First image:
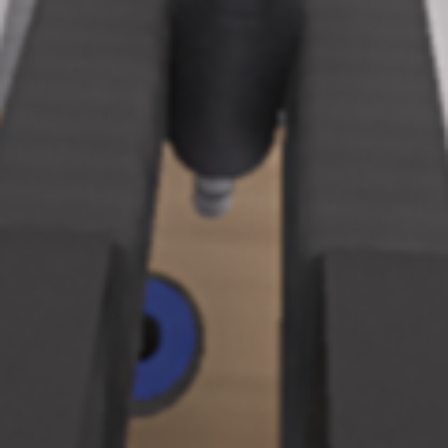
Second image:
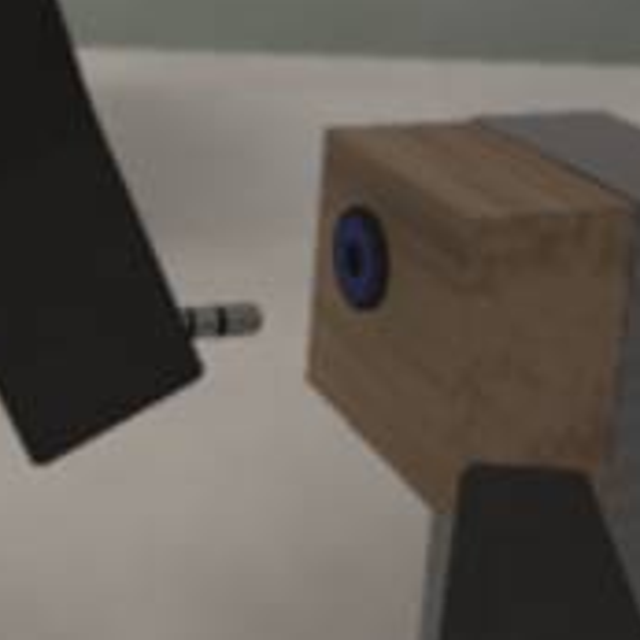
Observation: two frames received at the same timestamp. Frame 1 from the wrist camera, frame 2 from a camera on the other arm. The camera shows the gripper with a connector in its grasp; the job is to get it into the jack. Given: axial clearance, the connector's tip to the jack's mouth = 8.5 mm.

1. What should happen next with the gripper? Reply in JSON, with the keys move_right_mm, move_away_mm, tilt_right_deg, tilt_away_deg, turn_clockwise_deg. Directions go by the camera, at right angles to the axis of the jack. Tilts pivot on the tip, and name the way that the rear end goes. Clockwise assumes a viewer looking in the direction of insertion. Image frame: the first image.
{"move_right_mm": -5.7, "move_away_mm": -7.8, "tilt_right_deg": -2, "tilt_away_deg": 0, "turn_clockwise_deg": 0}
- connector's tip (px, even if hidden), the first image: x=211, y=200
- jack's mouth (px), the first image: x=139, y=337
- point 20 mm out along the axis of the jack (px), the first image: x=138, y=237
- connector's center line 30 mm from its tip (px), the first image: x=236, y=18
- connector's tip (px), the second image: x=258, y=318
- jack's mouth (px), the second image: x=353, y=258
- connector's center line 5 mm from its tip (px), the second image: x=215, y=321
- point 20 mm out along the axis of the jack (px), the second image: x=179, y=273
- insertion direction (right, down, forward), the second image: [0.92, -0.02, 0.39]
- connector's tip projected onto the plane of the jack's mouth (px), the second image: x=327, y=311
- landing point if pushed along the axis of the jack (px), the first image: x=208, y=242

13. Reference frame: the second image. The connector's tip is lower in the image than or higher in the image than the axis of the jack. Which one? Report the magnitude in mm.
lower, 5.4 mm

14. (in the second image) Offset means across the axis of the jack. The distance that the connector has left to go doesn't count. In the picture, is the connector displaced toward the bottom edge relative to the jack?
Yes
